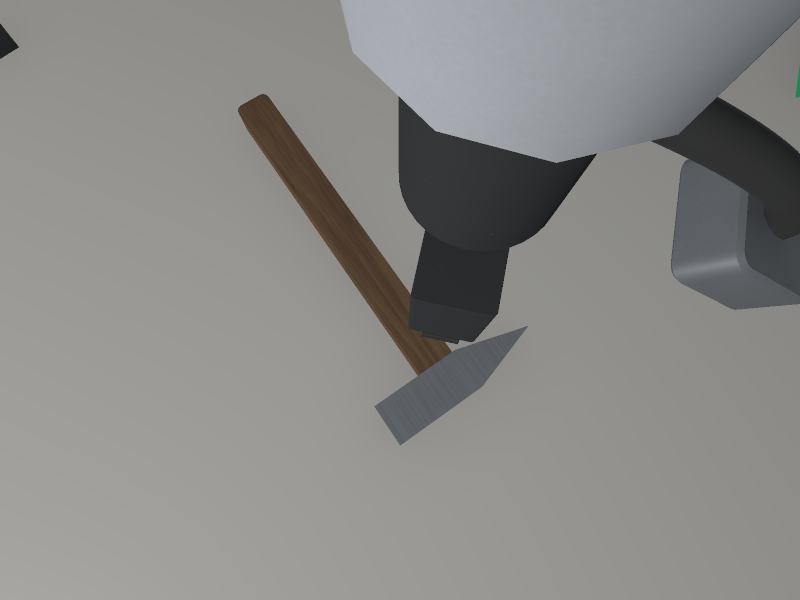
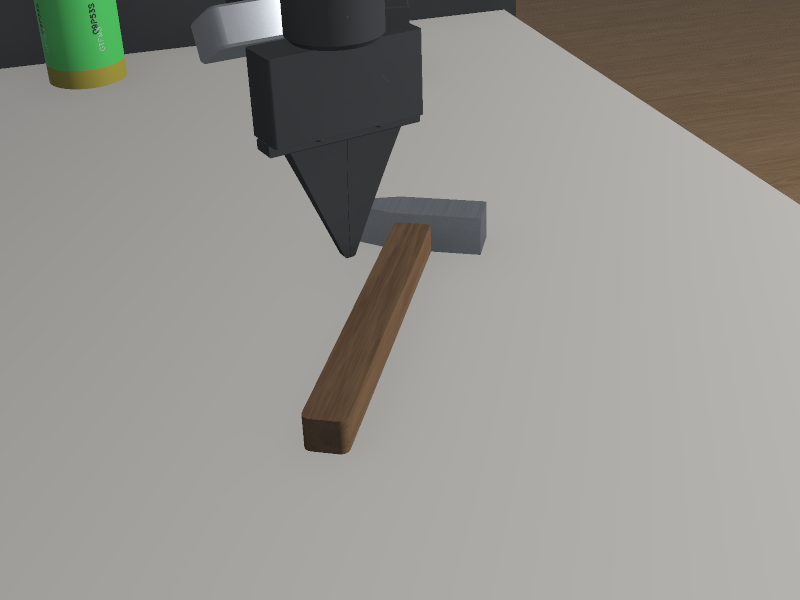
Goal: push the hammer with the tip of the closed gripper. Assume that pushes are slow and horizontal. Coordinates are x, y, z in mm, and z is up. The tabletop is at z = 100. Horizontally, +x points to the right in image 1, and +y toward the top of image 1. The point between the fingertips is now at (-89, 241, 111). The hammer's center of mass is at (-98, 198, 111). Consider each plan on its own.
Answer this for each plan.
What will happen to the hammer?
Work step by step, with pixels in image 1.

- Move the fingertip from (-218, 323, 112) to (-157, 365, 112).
Center of mass: (429, 364)
Path: (221, 151) to (328, 89)
Looking along the push, its line passes 171 mm left of the center of mass.
Pushing on the left turns it clockwise.
Answer: It slides, and turns clockwise by about 20° (seen from above).

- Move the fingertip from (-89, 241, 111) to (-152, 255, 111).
Center of mass: (429, 364)
Path: (444, 285) to (329, 261)
Looking along the push, its line passes 44 mm right of the center of mass.
Pushing on the right turns it counterclockwise.
Answer: It slides, and turns counterclockwise by about 20° (seen from above).
